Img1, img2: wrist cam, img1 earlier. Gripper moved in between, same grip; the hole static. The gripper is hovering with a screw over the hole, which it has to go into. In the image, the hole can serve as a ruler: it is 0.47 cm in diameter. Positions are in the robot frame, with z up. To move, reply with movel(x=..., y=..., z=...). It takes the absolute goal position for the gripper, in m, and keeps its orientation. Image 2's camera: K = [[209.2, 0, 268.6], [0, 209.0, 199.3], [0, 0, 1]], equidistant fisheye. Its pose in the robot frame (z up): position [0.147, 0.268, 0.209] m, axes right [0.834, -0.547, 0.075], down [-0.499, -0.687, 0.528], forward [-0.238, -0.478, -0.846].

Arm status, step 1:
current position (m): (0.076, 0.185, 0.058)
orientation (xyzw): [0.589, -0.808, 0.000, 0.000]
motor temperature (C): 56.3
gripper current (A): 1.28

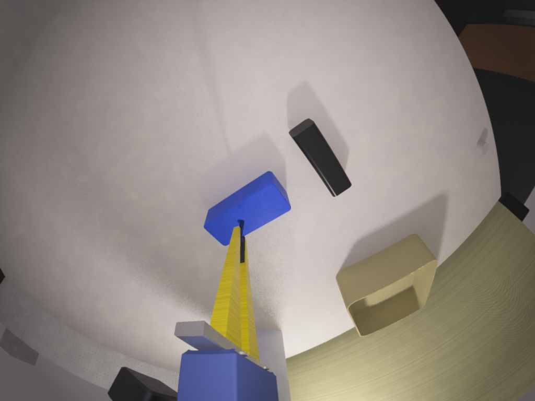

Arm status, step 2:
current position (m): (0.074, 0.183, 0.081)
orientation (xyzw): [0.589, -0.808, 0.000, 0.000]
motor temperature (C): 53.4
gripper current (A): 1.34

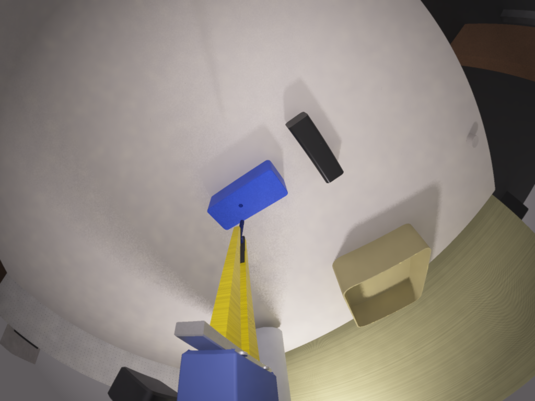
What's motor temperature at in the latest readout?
53.4 C
